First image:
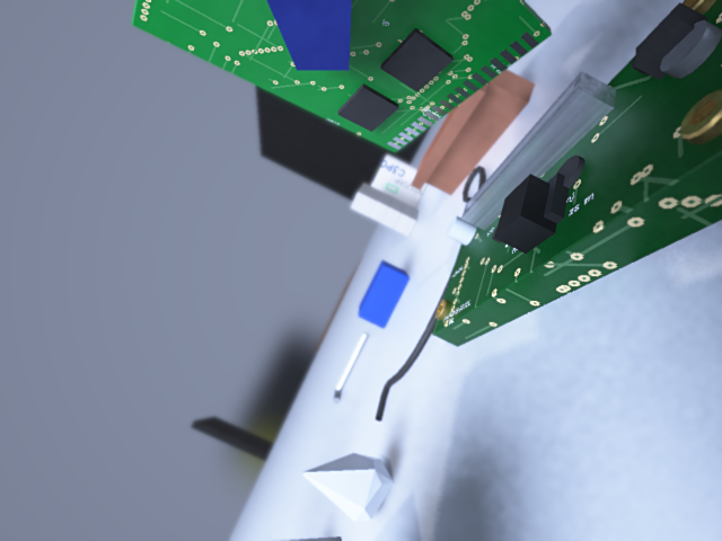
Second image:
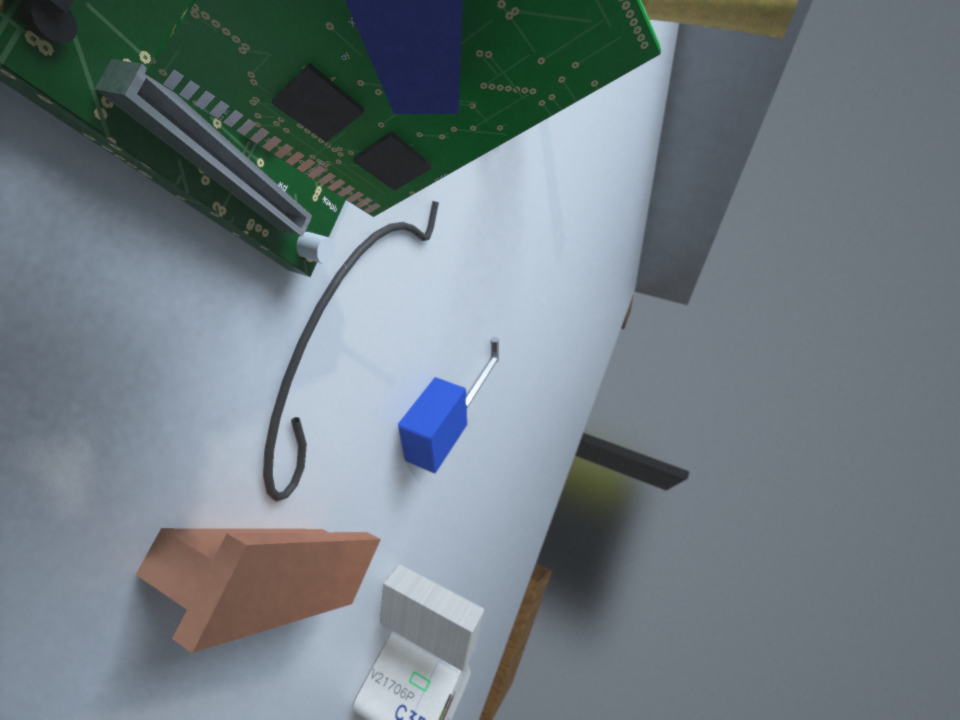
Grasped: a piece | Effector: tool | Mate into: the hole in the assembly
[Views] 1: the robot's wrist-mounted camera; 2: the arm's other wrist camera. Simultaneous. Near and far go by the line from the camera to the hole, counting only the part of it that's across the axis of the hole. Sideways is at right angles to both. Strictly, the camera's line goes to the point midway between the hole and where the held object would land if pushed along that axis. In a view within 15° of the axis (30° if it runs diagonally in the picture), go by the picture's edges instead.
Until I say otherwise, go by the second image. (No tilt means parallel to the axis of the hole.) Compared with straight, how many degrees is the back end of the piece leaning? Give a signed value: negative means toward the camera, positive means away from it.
-11°

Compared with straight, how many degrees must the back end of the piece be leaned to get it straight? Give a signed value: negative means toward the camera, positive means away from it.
+11°

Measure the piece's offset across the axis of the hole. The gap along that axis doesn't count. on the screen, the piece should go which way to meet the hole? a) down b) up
a

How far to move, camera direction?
6 mm away from the camera.

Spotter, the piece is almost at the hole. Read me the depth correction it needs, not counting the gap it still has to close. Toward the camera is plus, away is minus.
-6 mm

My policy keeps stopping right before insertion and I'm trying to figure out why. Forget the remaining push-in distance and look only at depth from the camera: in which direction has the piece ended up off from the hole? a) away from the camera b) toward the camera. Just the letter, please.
b

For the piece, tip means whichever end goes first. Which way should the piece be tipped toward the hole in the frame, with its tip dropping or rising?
rising

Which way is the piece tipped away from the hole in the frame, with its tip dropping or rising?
dropping

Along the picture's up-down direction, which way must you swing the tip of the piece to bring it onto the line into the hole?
Upward
